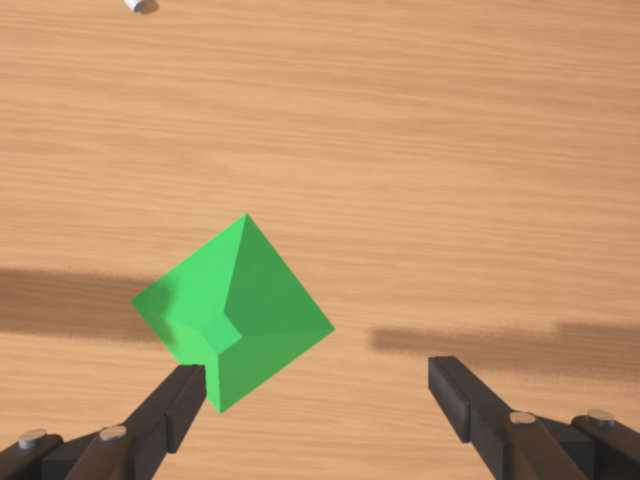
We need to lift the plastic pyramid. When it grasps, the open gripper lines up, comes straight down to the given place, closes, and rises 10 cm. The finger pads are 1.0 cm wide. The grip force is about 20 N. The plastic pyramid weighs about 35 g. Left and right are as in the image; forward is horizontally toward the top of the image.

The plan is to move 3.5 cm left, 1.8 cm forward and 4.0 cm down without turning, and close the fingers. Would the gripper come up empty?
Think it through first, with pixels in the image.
Open fingertips: (135, 291) and (308, 286)
Their height above the table: 1.5 cm
Way in: clear.
The fingers overlap it by 1.0 cm from their tips.
They meet a corner or a slope.
That's too steep for friction to hold.
Answer: Yes.

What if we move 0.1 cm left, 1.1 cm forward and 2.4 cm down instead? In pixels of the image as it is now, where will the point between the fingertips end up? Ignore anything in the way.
(315, 318)

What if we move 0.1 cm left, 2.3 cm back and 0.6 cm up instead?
(312, 466)

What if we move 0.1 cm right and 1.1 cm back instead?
(321, 413)

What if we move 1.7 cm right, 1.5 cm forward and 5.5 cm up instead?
(423, 413)
